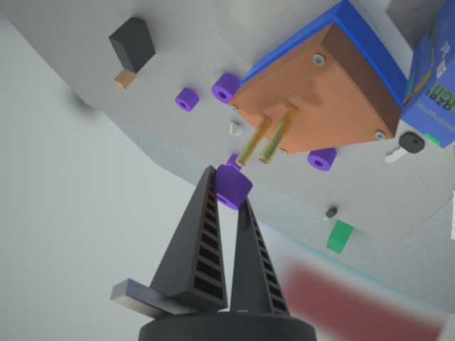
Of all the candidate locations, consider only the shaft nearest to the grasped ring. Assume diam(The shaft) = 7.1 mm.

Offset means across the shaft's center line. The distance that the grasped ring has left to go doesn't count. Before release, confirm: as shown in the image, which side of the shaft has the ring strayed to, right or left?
Right
